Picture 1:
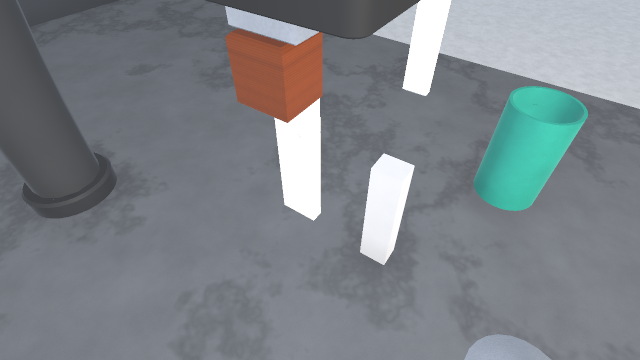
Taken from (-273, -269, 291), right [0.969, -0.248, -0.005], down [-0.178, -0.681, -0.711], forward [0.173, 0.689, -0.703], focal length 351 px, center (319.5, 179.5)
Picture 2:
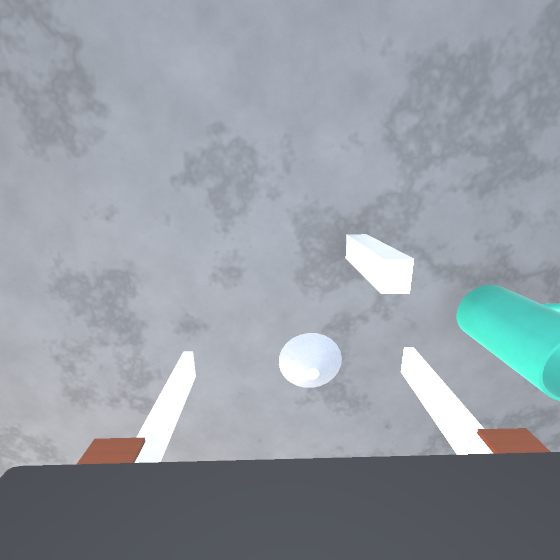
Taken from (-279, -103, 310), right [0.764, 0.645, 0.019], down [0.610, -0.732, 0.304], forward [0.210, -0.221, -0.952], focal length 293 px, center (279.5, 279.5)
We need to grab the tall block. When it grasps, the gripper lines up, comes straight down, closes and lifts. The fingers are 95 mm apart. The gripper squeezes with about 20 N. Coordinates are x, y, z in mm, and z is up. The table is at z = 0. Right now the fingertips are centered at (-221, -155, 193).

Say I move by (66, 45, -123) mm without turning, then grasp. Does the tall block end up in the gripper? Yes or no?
No

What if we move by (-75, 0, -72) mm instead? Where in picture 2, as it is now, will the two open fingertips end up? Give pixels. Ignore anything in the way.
(126, 233) and (275, 230)

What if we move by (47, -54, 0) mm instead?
(208, 479) and (385, 474)
